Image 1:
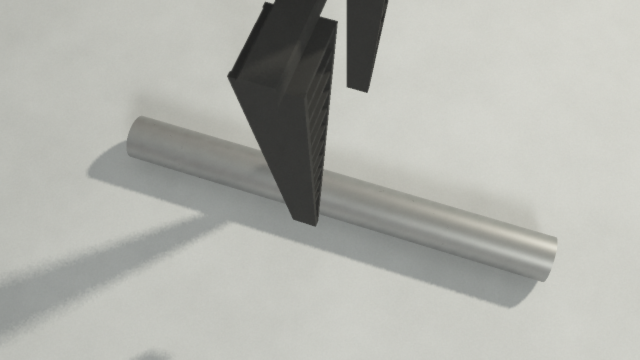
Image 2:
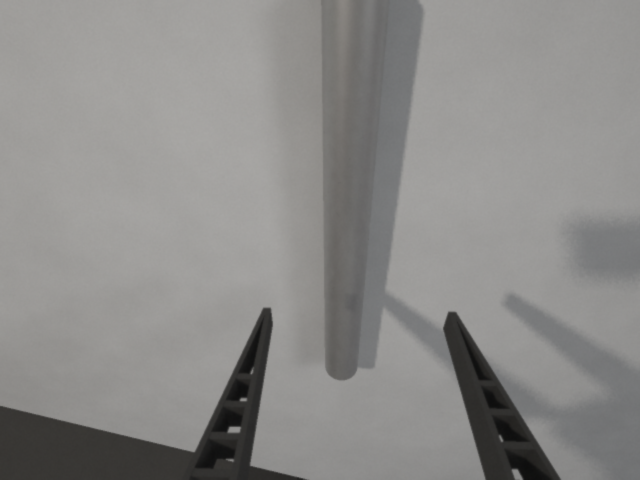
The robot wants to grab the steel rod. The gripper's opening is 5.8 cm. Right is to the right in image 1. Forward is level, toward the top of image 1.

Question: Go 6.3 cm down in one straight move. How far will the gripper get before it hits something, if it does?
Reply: About 5.1 cm
